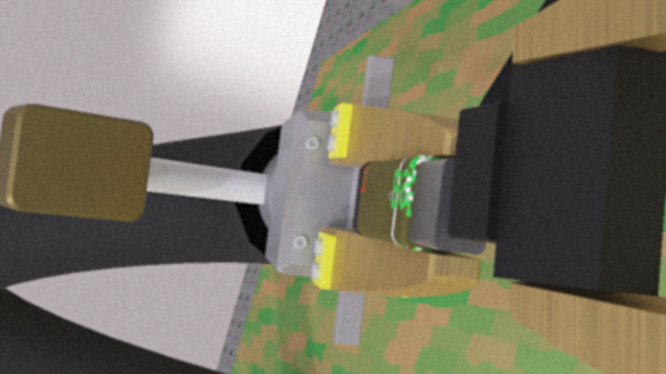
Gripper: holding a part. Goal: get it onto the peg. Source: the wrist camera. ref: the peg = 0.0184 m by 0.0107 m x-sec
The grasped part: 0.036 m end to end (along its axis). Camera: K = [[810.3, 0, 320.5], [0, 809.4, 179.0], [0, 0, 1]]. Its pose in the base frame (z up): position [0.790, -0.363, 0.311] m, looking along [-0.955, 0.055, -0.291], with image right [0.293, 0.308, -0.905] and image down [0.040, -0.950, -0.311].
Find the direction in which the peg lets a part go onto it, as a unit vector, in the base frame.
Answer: [-0.99, 0.00, -0.16]

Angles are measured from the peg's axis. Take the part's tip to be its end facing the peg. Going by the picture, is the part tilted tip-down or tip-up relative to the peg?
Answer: tip-down

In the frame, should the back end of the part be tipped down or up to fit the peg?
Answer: down

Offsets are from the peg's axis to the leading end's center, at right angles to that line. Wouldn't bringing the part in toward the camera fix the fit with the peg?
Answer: Yes

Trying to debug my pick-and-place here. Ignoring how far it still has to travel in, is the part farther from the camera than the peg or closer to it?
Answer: Farther

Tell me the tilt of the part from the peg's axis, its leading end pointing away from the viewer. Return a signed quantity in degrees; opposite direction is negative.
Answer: -17

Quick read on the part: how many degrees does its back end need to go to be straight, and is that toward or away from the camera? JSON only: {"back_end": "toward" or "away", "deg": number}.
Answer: {"back_end": "toward", "deg": 17}

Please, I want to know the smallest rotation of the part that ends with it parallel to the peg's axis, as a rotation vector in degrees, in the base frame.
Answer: [1, -16, -6]

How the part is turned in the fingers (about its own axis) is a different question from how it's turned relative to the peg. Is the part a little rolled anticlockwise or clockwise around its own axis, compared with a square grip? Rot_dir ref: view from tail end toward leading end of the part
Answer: Clockwise

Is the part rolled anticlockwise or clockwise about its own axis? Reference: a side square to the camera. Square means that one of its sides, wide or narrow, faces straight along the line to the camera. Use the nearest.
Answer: Clockwise

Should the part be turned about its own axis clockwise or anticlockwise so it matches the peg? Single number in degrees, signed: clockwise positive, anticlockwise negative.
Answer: 0

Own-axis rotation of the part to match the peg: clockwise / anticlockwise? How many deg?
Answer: 0°

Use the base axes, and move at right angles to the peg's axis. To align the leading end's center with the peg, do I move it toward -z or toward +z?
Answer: -z

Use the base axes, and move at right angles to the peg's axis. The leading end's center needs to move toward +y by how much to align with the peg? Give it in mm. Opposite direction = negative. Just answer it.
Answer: -5.5

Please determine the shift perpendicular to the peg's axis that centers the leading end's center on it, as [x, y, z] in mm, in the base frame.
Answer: [0.1, -5.5, -0.9]

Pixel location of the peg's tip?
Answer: [464, 206]

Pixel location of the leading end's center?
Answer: [488, 178]

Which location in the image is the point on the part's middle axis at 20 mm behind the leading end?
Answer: [563, 174]

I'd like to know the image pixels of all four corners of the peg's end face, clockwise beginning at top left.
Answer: [444, 157], [495, 164], [484, 255], [433, 249]

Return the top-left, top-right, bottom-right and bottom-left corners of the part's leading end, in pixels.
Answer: [458, 107], [528, 122], [517, 246], [446, 237]

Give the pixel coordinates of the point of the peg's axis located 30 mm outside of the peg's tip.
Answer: [524, 210]

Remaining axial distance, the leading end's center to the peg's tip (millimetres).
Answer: 11.1 mm

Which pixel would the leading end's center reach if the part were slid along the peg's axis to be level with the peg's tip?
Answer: [468, 179]
